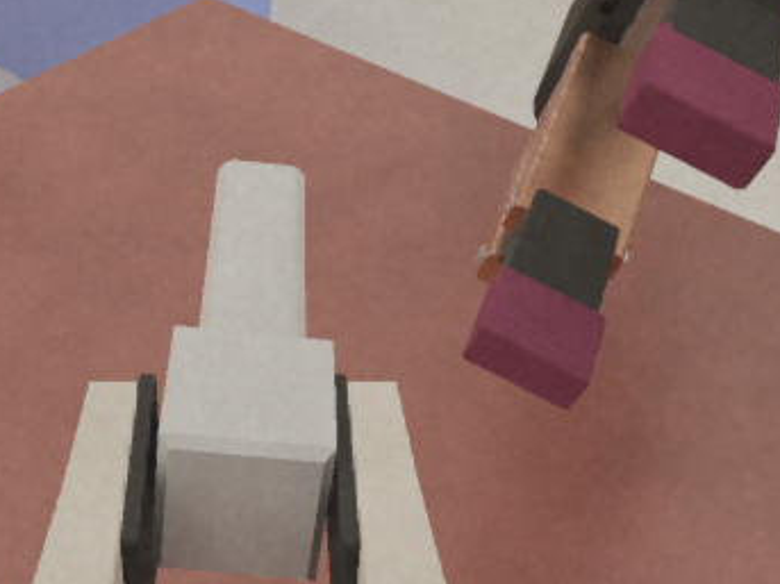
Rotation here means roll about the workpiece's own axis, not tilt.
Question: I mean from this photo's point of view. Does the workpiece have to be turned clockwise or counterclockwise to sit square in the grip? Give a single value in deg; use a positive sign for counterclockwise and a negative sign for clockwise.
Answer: 5
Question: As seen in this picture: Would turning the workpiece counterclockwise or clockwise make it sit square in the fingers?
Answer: Counterclockwise
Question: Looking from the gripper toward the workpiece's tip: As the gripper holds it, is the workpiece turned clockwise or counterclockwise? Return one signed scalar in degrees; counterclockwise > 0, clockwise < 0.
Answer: -5
